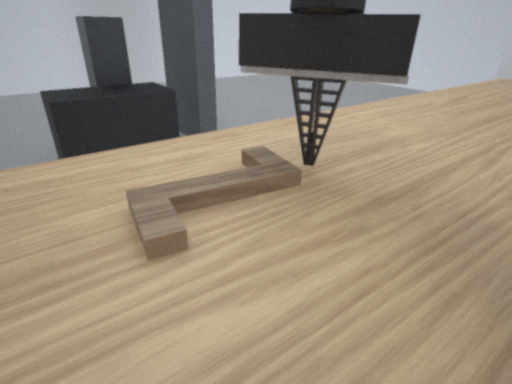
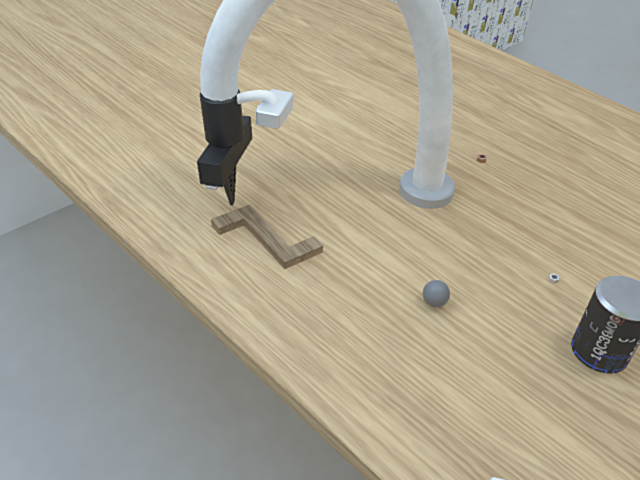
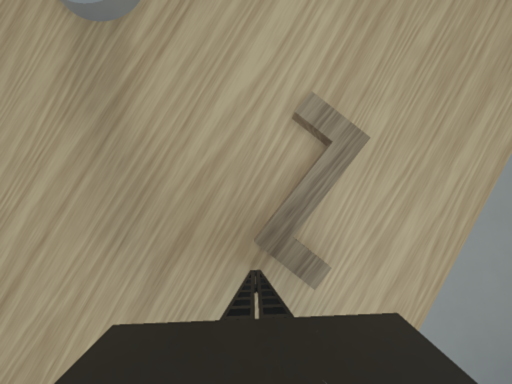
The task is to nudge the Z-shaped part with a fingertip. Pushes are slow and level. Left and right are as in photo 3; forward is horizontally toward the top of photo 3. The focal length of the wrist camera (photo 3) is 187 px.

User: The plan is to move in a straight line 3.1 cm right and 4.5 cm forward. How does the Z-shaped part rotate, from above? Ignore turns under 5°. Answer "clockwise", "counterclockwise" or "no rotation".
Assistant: no rotation

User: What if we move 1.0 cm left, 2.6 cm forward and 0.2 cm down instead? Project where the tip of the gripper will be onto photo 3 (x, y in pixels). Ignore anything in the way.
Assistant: (244, 242)
